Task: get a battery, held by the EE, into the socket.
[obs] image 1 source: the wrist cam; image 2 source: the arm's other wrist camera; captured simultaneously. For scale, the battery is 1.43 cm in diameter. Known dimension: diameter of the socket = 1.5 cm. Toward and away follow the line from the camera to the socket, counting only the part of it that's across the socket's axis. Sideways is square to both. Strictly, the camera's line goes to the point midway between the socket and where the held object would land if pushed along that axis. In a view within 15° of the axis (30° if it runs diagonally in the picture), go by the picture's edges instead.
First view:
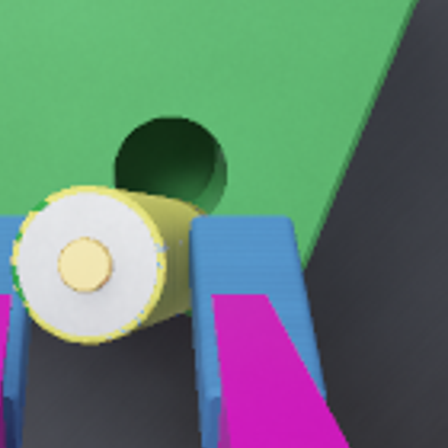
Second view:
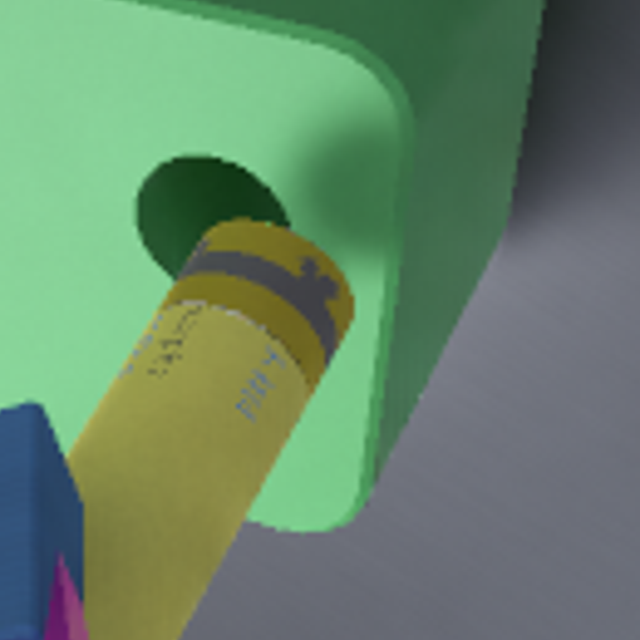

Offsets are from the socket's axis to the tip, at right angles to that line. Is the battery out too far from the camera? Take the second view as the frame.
No
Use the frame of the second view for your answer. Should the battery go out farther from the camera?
Yes
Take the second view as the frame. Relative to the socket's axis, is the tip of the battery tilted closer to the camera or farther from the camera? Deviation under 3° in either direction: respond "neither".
Closer
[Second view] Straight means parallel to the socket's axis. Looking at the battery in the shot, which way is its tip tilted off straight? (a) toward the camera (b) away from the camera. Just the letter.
a
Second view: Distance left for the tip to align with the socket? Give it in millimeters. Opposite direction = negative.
7.0
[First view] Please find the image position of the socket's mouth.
[170, 173]
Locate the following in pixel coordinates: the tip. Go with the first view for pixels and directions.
[169, 256]
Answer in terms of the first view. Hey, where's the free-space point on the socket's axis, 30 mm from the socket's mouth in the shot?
[181, 200]
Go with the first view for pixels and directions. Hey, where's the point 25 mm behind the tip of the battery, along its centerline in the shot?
[135, 259]
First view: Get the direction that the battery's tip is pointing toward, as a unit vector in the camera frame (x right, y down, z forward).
[0.19, -0.03, 0.98]
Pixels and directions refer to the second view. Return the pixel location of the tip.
[276, 280]
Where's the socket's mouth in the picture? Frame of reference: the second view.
[213, 228]
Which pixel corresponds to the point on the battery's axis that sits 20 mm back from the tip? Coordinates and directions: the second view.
[173, 457]
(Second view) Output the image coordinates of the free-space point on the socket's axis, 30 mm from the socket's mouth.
[73, 428]
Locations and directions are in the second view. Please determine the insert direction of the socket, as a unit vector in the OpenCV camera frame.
[0.41, -0.57, 0.71]
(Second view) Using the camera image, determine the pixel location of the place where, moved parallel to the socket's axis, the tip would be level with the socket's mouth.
[312, 224]
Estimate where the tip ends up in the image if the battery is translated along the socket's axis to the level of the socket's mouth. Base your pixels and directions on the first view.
[166, 245]
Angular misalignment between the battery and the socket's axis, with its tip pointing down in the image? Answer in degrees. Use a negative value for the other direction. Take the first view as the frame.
8
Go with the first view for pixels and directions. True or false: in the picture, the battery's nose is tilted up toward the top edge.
False
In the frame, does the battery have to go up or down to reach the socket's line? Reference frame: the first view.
It has to go up in the frame.
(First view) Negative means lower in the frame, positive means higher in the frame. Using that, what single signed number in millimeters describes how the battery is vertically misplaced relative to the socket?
-9.5 mm
